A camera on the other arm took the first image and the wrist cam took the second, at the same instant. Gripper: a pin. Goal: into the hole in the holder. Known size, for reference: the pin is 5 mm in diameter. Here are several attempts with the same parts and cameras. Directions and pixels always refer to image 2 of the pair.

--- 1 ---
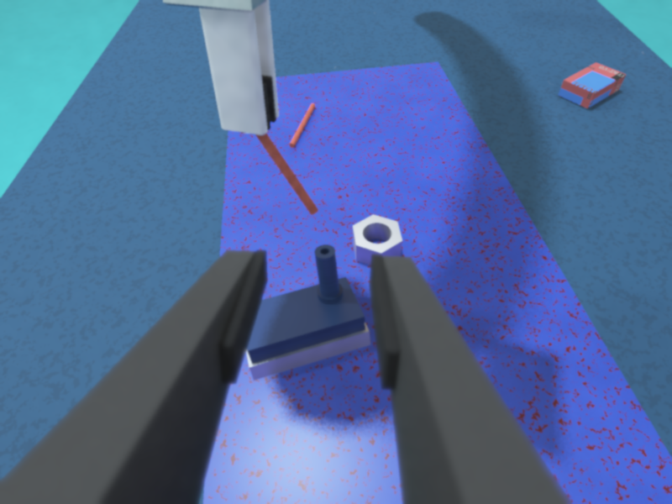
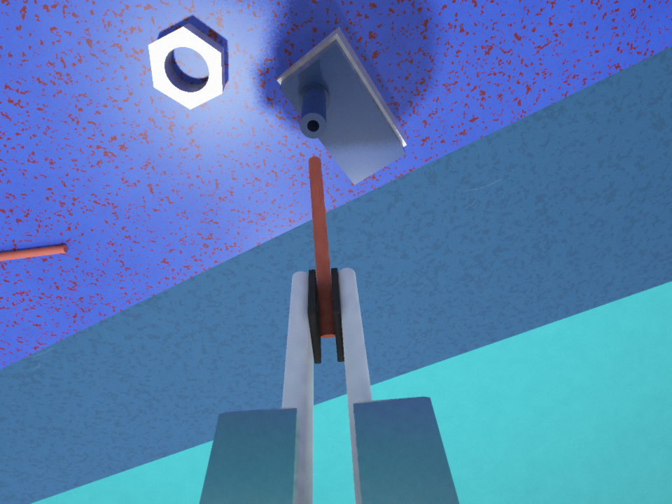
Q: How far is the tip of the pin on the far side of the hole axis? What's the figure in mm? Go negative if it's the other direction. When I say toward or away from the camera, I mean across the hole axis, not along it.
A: +2.5
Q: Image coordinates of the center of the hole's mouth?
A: [313, 126]
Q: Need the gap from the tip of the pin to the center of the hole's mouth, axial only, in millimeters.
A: 27.8 mm

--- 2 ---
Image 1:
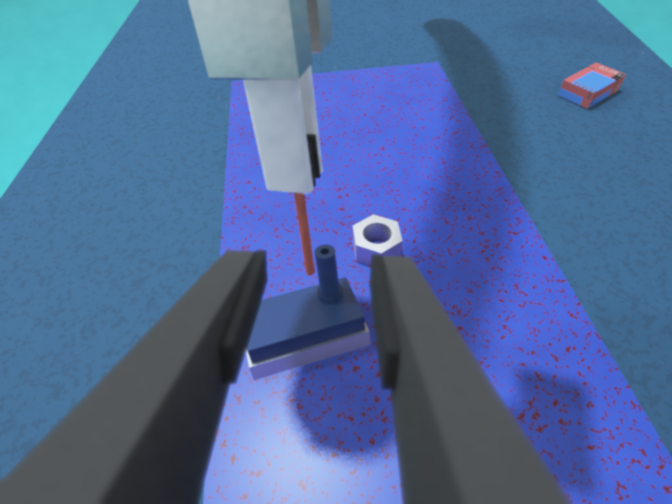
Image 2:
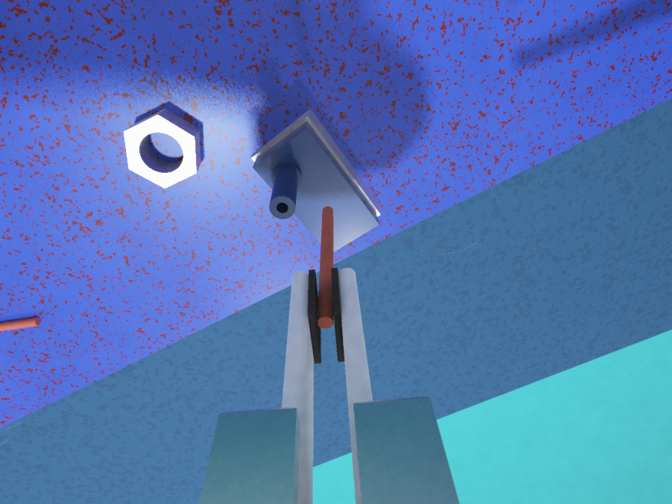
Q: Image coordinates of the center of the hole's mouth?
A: [282, 207]
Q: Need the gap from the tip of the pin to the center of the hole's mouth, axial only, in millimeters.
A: 3.0 mm

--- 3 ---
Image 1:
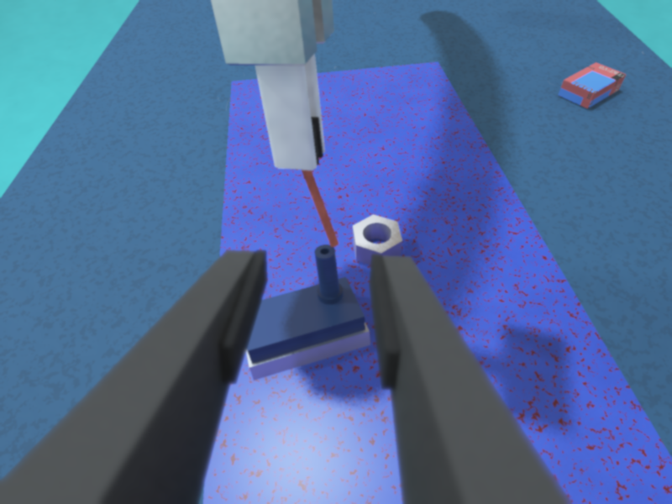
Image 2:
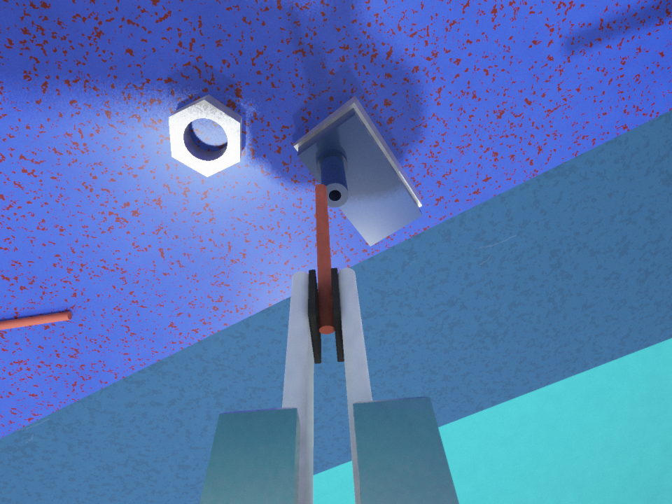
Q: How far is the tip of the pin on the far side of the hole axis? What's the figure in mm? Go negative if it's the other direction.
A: -4.2
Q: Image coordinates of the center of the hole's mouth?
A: [334, 195]
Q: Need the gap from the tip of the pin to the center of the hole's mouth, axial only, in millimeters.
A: 1.0 mm

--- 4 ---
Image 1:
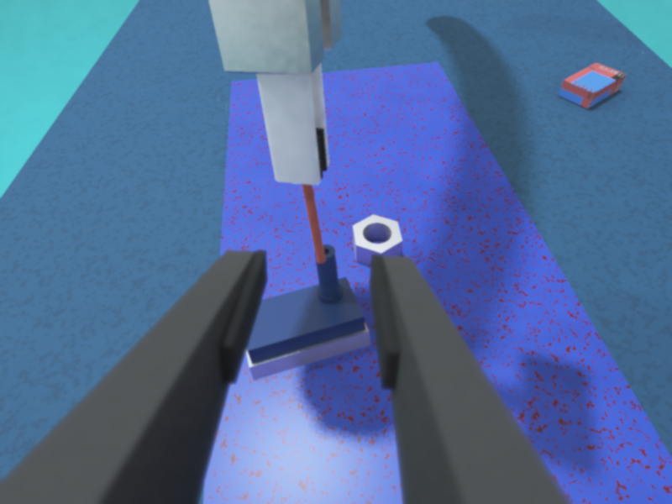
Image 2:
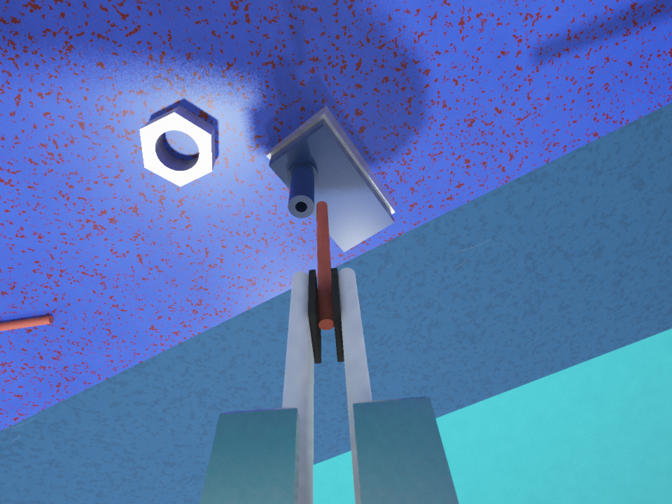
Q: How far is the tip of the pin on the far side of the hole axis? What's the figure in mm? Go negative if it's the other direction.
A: -1.8
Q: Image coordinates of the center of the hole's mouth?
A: [301, 207]
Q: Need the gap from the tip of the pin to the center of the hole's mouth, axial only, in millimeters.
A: 1.8 mm

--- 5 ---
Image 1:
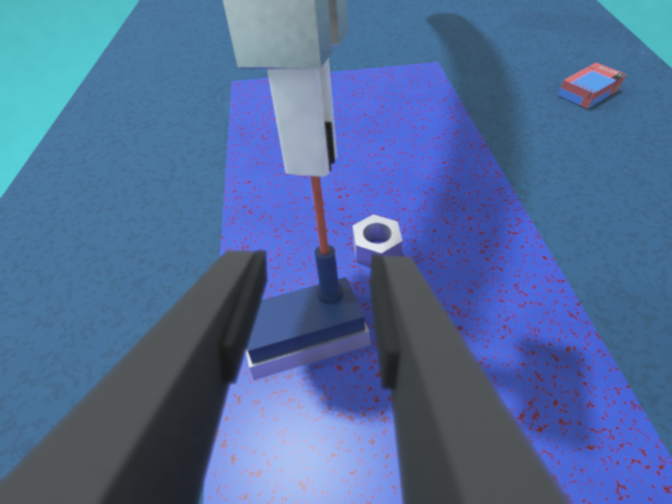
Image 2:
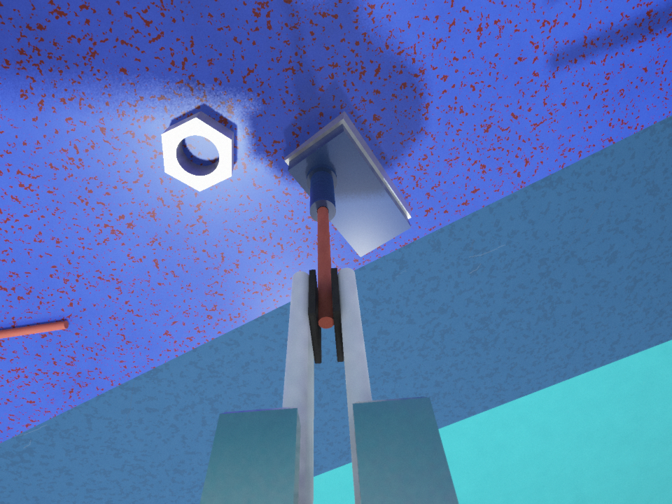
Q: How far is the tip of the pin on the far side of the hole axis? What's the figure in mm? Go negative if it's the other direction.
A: 0.0
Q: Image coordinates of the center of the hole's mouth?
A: [322, 211]
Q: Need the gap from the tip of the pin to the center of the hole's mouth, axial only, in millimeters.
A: 0.1 mm

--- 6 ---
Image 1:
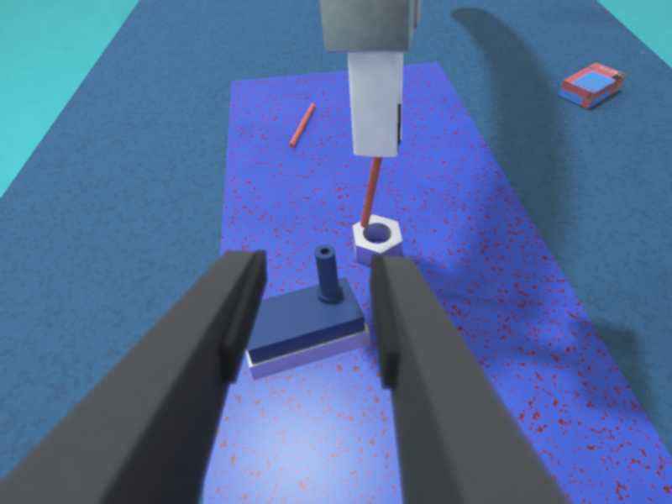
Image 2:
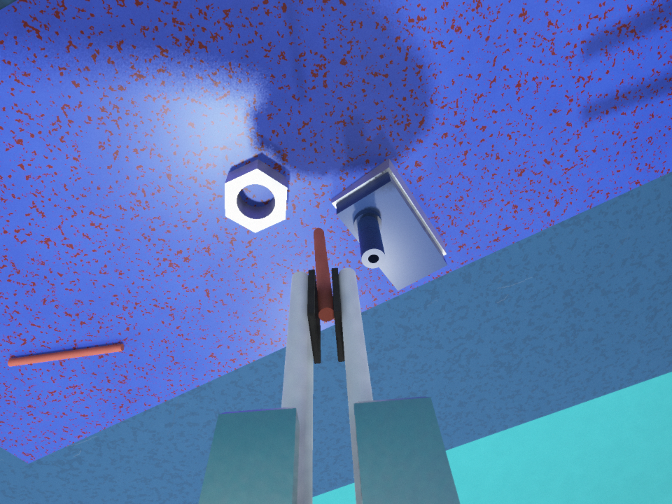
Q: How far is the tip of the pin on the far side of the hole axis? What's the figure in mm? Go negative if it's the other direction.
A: -18.0
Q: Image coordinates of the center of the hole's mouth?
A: [373, 258]
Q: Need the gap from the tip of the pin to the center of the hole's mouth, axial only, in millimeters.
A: 1.1 mm
